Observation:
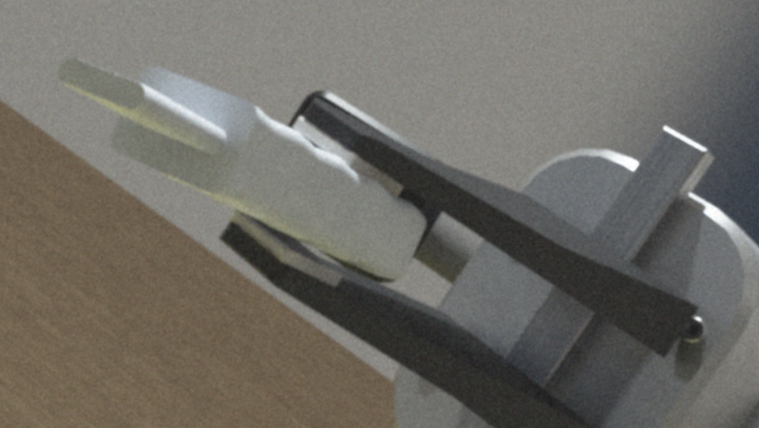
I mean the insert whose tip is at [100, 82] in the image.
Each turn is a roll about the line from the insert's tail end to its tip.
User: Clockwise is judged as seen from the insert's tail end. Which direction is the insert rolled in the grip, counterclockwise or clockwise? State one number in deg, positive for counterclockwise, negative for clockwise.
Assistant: -12
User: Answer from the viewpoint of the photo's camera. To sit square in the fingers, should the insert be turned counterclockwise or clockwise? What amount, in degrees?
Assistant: clockwise, 12°
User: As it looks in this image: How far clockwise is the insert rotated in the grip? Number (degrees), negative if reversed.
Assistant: -12
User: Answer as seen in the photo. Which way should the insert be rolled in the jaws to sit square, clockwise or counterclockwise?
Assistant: clockwise
